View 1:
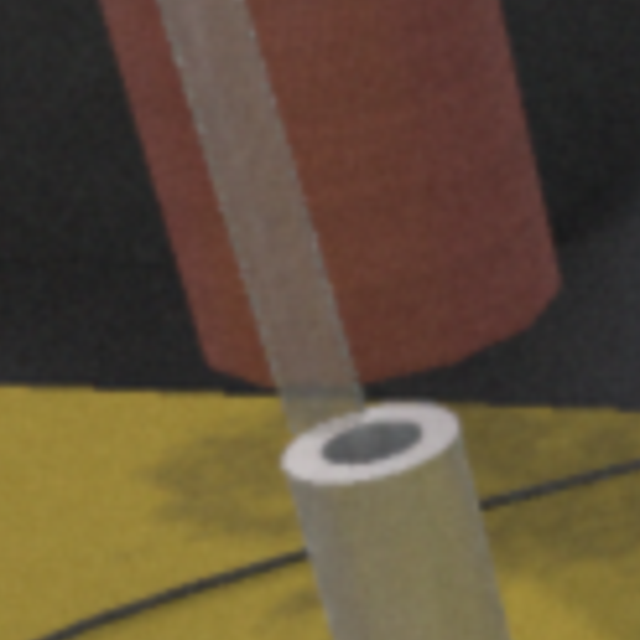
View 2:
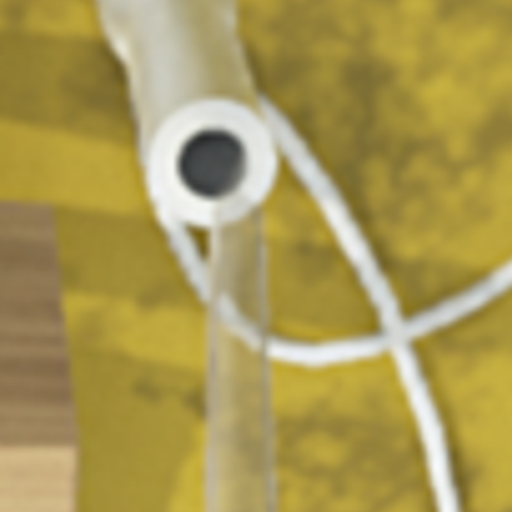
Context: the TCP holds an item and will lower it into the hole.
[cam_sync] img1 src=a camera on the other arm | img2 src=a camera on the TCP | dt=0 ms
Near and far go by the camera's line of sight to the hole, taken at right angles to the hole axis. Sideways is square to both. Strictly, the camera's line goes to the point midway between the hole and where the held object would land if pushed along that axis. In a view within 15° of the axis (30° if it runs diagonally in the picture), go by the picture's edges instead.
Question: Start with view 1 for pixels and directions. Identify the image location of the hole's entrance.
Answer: (371,442)

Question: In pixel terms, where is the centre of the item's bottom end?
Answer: (329,422)

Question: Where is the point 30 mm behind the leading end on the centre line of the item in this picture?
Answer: (228,88)

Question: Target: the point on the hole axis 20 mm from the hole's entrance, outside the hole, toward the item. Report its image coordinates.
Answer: (318,238)

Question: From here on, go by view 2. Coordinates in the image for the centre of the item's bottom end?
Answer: (236,219)

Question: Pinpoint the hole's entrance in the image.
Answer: (212,164)

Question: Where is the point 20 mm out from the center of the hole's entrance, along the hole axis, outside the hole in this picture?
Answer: (237,256)

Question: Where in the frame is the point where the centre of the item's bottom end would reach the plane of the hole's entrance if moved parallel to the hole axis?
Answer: (231,199)

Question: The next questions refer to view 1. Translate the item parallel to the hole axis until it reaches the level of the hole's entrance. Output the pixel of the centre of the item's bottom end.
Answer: (341,468)

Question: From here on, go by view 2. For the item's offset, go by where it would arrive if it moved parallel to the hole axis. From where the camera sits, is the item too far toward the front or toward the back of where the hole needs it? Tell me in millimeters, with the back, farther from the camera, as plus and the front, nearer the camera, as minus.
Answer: +4.5 mm

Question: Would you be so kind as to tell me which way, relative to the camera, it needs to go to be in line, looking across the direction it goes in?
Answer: Toward the camera

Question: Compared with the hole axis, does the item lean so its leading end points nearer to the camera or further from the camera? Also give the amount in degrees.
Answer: further, 4°

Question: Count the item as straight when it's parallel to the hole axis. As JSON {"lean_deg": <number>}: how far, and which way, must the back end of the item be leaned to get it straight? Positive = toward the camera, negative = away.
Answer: {"lean_deg": -4}

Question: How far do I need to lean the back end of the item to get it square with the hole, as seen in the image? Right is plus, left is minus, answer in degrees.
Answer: 7°

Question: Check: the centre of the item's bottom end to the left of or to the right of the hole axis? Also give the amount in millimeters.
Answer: right, 0.9 mm

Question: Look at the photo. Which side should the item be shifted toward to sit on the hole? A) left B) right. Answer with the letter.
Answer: A

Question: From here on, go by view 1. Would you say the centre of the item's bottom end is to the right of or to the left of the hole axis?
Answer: left

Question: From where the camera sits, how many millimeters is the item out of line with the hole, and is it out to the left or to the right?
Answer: 2.7 mm, to the left
